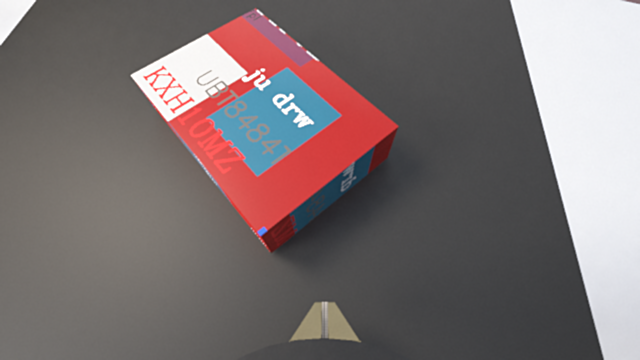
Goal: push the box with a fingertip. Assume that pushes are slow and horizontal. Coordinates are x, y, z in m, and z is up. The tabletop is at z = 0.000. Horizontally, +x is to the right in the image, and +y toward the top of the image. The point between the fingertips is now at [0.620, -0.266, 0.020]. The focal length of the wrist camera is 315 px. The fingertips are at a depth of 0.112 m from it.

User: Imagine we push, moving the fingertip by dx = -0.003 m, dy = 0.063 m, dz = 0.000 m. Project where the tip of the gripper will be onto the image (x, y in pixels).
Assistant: [318, 158]

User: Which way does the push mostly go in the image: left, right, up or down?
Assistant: up

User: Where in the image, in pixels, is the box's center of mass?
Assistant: [262, 117]

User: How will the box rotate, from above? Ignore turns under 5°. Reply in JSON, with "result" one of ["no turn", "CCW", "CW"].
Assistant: {"result": "CCW"}
